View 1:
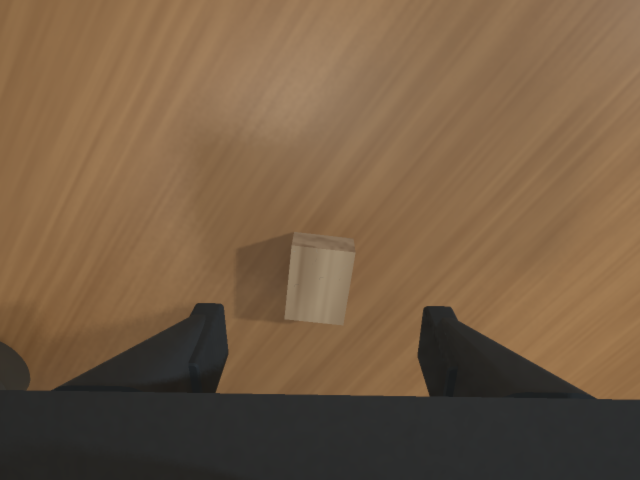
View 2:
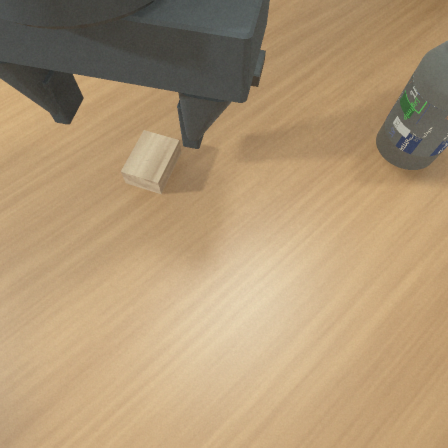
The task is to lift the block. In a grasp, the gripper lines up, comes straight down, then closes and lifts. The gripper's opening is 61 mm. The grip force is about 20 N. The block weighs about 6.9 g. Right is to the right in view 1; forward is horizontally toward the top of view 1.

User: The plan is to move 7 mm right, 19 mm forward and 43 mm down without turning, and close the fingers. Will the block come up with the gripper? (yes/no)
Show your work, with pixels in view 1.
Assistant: Open fingertips: (264, 224) and (420, 225)
Their height above the table: 7 mm
Way in: clear.
The fingers overlap it by 6 mm from their tips.
They meet a corner or a slope.
That's too steep for friction to hold.
Answer: no

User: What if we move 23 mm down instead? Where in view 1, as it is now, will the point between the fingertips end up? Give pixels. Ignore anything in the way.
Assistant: (323, 293)

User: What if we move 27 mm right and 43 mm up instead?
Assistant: (444, 452)
